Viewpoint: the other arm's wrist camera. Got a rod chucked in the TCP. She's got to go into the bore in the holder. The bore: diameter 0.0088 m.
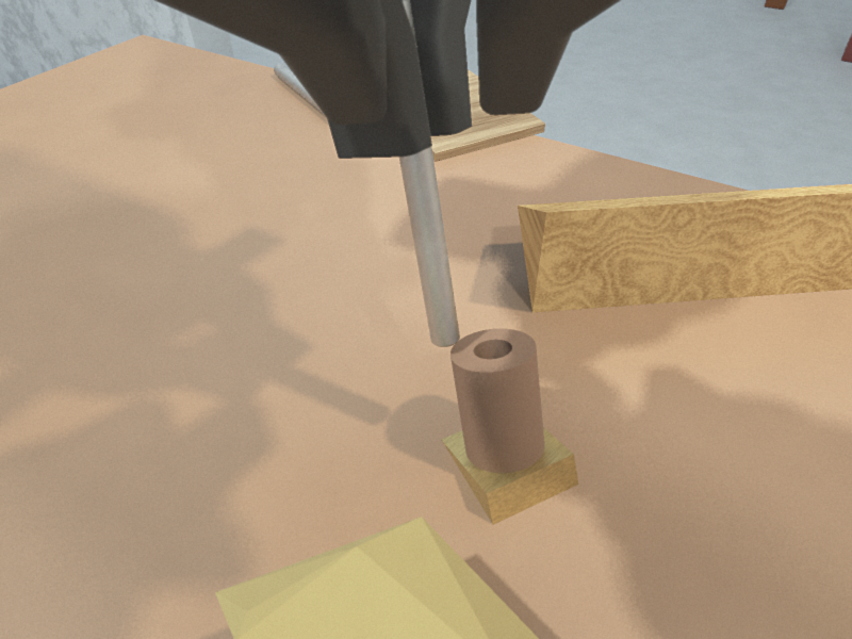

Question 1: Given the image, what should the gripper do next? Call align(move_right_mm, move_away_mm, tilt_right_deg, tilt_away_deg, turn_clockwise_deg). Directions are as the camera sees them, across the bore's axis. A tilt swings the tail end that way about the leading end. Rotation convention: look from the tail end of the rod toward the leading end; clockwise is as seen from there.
align(10.2, -2.2, 0, 0, 0)
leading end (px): (446, 341)
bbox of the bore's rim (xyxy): [473, 339, 512, 359]
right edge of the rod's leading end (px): (457, 340)
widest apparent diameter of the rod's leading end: 22 px
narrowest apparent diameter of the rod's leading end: 11 px
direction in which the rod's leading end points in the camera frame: [0.15, 0.88, 0.44]
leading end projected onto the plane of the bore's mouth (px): (447, 350)
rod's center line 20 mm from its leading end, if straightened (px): (432, 260)
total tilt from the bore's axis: 0.0°
